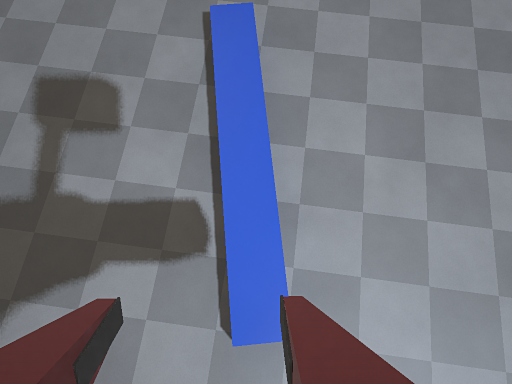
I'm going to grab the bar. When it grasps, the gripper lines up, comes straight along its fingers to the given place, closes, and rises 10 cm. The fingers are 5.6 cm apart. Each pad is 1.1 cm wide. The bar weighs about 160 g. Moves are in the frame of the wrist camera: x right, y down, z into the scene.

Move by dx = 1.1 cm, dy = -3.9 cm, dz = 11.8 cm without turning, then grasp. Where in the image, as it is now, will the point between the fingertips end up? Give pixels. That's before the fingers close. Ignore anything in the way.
(243, 195)

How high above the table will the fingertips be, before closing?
0.8 cm

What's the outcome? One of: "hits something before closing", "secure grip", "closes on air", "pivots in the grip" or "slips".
secure grip
